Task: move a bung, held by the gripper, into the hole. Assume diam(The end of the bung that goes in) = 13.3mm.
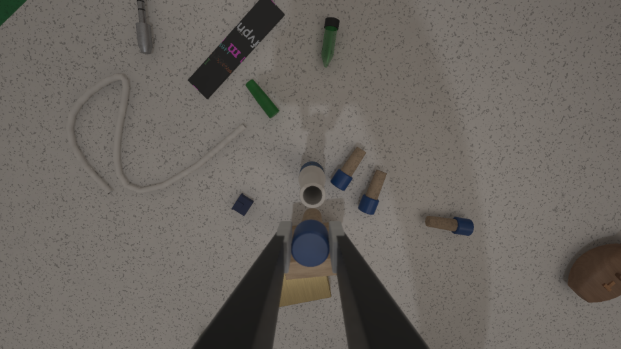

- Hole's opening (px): (312, 195)
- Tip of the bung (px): (312, 216)
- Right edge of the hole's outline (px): (322, 195)
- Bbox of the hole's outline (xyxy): [302, 185, 322, 204]
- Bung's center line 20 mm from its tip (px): (311, 228)
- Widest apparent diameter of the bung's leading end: 18 px
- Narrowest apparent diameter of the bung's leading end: 17 px
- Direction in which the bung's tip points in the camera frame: [0.03, -0.18, 0.98]
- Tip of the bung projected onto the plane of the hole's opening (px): (312, 205)

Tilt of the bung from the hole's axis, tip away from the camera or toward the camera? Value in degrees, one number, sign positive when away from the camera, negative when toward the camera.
-1

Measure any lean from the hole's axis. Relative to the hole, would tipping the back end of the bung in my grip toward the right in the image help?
Yes

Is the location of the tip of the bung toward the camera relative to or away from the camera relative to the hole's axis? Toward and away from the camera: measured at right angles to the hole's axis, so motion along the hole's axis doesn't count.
Away
